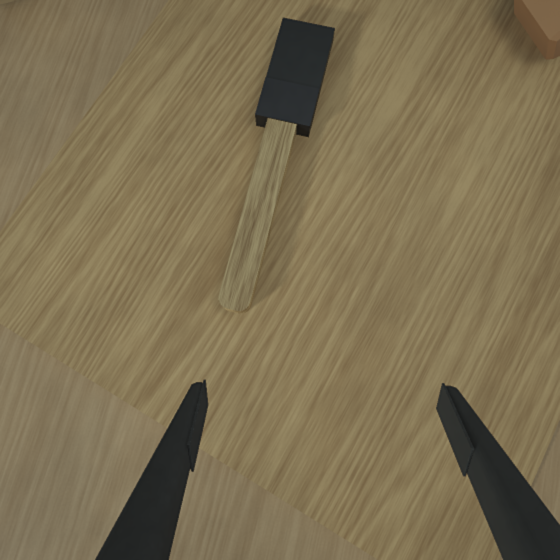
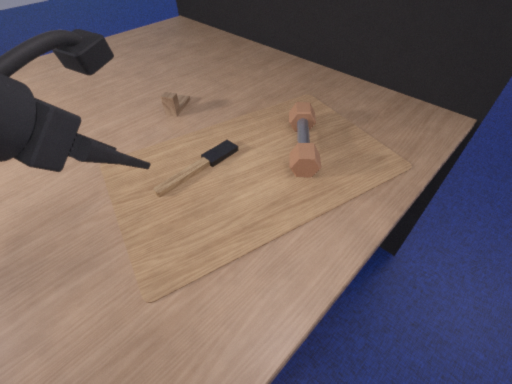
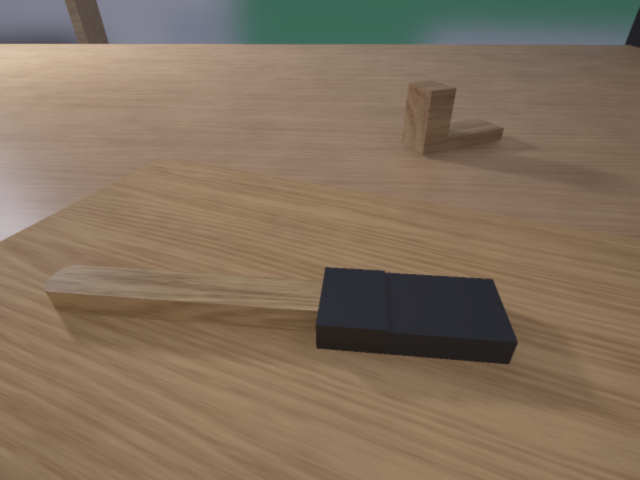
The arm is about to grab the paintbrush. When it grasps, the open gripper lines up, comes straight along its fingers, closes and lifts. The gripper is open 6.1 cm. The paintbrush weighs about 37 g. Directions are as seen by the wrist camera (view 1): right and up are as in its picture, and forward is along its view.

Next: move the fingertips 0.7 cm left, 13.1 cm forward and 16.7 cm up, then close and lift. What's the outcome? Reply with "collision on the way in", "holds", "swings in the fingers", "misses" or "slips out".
misses

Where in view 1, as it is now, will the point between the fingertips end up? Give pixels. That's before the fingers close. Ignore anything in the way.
(287, 36)

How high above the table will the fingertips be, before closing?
3.9 cm

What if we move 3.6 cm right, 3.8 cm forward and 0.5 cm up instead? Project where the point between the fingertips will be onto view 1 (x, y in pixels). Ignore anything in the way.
(416, 350)

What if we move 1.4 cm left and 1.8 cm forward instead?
(272, 378)
